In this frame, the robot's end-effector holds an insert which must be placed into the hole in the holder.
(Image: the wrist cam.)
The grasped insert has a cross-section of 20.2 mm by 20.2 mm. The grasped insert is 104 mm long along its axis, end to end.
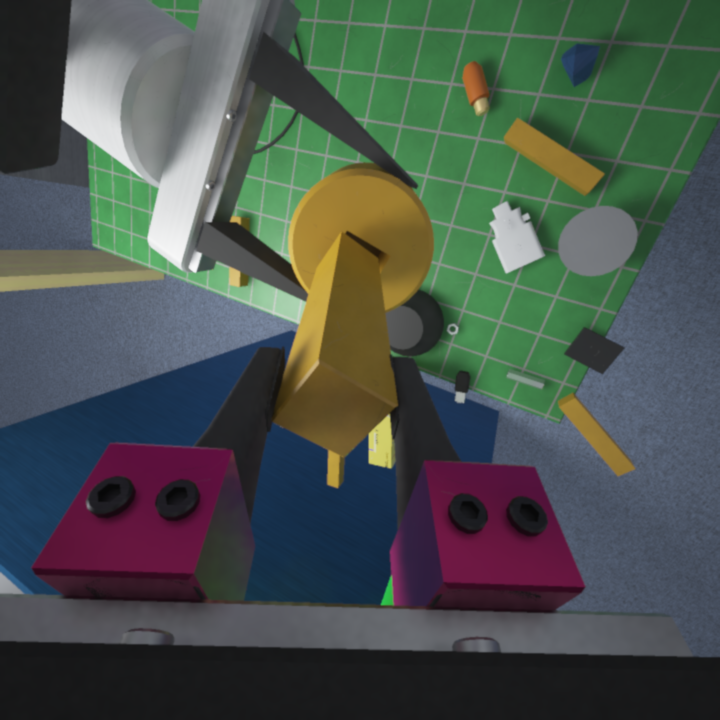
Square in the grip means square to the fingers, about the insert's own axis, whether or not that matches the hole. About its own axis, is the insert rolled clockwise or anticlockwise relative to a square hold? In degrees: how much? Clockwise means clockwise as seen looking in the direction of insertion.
clockwise, 31 degrees

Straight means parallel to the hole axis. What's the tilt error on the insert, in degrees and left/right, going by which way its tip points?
3° left

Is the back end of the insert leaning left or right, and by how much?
Right, 3°

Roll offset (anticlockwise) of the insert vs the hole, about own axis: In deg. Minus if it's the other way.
-7

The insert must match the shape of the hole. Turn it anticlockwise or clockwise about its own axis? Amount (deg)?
anticlockwise, 7 degrees

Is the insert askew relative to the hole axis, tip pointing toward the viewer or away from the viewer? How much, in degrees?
toward, 1 degree

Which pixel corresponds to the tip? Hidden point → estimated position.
[347, 262]

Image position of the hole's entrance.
[356, 265]

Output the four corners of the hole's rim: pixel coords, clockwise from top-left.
[346, 230], [390, 256], [366, 296], [324, 273]

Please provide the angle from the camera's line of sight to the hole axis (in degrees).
17 degrees

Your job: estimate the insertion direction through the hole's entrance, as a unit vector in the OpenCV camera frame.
[0.05, -0.52, 0.85]

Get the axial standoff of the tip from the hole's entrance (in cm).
0.3 cm

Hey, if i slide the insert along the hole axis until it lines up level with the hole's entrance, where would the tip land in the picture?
[347, 260]
